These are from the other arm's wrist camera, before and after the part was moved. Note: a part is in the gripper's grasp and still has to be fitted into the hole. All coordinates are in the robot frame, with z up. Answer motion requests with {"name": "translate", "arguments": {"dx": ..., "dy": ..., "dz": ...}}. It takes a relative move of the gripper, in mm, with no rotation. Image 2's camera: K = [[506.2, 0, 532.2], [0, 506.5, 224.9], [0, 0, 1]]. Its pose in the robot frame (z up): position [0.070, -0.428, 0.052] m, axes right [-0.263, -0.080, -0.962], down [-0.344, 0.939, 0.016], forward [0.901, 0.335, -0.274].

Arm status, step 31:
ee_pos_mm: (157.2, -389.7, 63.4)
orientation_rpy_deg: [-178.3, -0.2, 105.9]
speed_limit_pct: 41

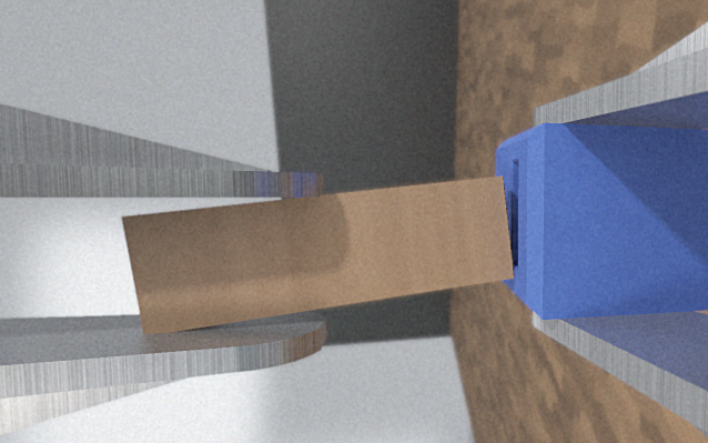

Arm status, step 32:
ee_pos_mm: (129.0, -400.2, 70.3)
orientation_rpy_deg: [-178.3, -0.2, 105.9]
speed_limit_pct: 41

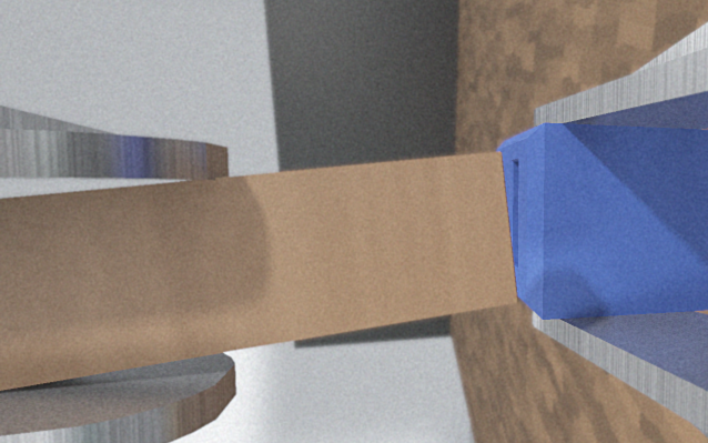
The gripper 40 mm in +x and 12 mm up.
{"name": "translate", "arguments": {"dx": 40.0, "dy": 0.0, "dz": 12.0}}
